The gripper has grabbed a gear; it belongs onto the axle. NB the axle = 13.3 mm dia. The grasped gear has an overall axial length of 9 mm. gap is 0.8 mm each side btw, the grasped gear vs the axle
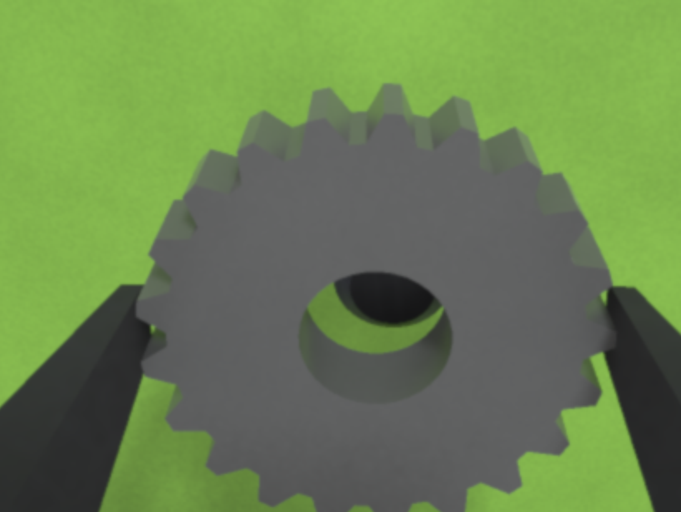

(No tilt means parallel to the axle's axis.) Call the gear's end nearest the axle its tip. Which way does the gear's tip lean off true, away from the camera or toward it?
Away
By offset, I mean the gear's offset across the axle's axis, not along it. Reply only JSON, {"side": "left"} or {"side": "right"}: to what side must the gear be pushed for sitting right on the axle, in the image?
{"side": "right"}
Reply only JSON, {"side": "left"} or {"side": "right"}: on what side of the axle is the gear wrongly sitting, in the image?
{"side": "left"}
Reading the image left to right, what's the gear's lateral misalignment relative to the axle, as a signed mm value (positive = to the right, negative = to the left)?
-1.8 mm
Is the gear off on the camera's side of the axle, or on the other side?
the camera's side
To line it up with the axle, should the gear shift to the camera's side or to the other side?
the other side
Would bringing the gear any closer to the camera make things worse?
Yes
